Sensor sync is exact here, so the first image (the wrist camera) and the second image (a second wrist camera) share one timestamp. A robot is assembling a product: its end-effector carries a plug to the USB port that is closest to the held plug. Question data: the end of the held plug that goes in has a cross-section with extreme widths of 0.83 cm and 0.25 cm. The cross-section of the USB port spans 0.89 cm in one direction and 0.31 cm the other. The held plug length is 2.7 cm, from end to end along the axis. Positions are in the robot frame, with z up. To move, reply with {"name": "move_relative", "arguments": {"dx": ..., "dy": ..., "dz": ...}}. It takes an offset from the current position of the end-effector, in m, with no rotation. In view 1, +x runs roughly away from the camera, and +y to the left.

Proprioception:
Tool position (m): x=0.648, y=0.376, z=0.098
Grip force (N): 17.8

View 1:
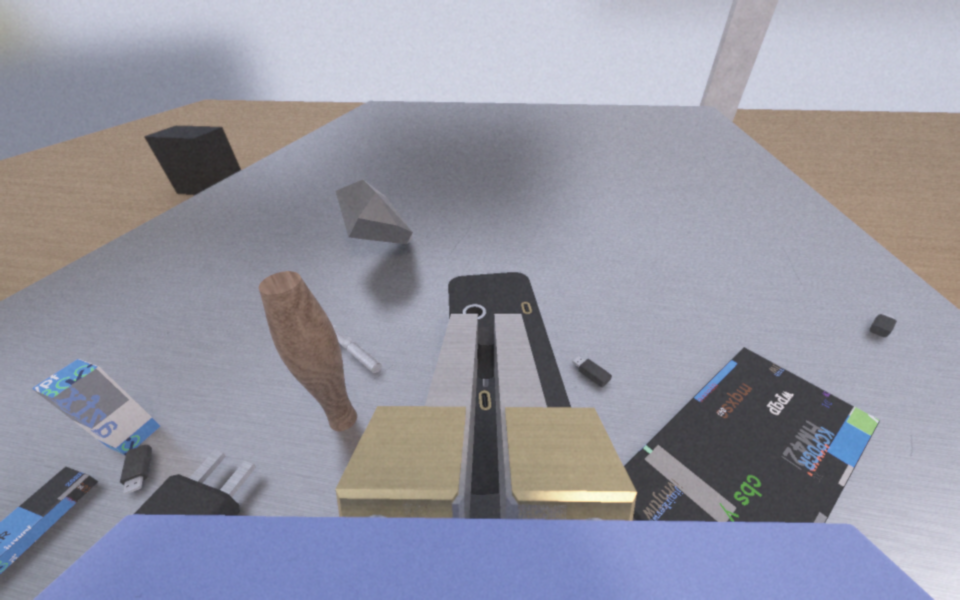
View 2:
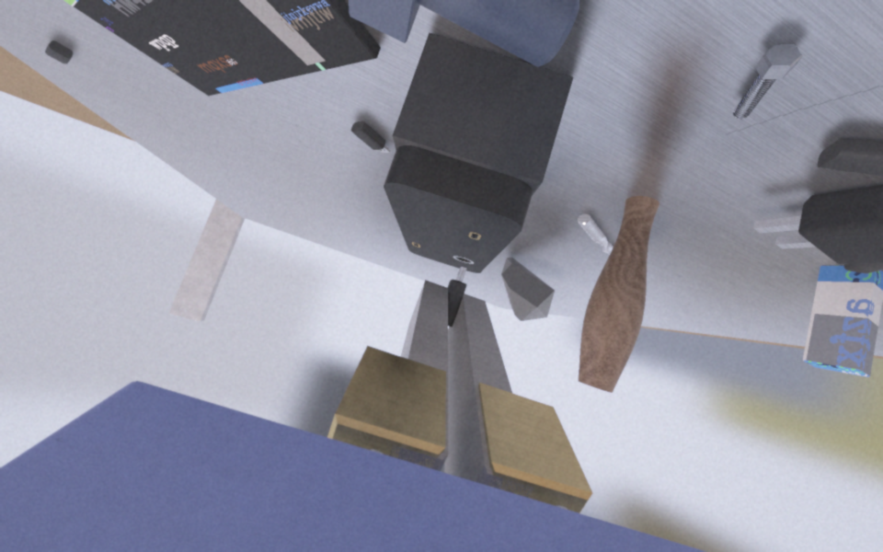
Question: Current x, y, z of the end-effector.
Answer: x=0.648, y=0.376, z=0.098

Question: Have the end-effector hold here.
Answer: {"name": "move_relative", "arguments": {"dx": 0.000, "dy": 0.000, "dz": 0.000}}

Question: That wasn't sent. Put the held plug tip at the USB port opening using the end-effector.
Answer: {"name": "move_relative", "arguments": {"dx": 0.001, "dy": 0.001, "dz": -0.016}}
